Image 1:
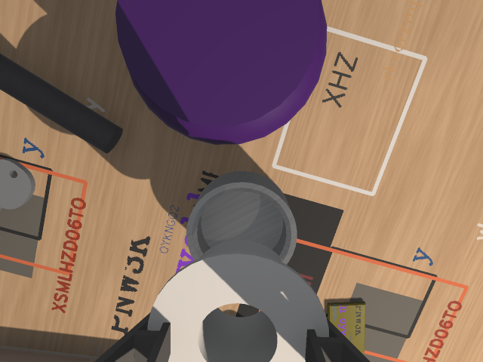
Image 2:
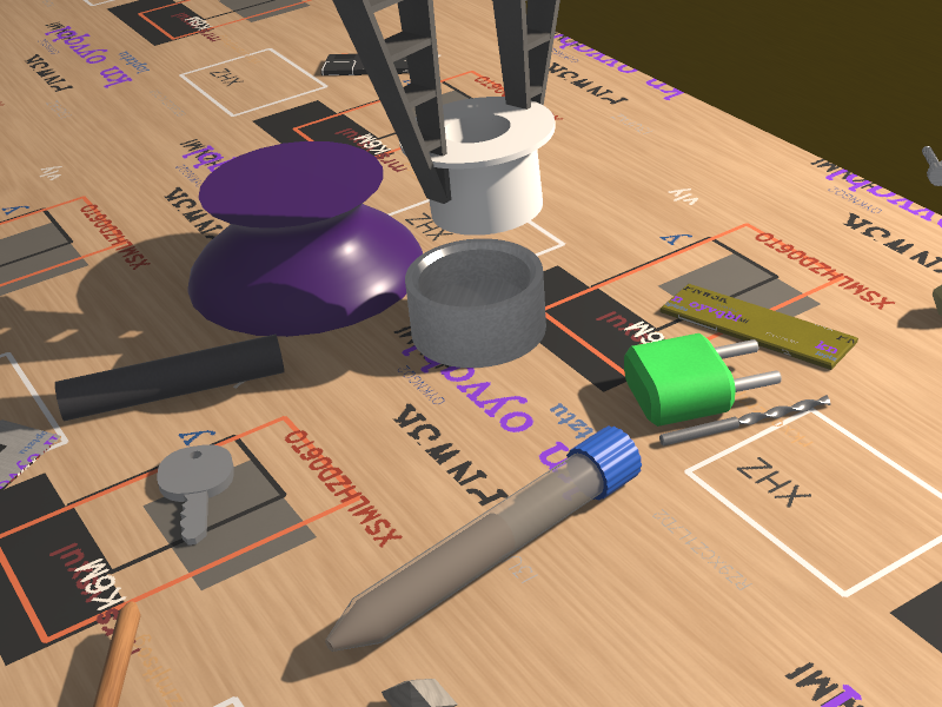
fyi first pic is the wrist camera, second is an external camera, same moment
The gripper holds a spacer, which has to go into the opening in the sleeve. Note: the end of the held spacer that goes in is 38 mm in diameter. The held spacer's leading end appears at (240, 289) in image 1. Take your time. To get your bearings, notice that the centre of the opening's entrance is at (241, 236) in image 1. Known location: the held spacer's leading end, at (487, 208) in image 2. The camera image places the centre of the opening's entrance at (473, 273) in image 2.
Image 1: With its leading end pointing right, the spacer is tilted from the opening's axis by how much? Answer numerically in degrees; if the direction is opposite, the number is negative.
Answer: 1
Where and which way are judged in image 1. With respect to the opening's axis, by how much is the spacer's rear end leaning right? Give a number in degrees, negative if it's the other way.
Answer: -1
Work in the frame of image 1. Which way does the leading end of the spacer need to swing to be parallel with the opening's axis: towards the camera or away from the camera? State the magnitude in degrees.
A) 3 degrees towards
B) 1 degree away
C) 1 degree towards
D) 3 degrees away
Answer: A
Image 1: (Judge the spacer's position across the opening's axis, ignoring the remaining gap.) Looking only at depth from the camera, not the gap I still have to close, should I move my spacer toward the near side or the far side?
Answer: Toward the near side.
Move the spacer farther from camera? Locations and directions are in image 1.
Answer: No
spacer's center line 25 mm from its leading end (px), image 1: (238, 330)
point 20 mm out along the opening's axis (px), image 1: (240, 256)
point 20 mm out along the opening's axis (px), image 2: (469, 223)
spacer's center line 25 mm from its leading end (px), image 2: (478, 140)
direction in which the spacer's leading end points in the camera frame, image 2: [0.12, 0.83, 0.55]
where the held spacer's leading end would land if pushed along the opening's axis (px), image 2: (492, 280)
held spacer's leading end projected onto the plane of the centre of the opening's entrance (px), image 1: (241, 254)
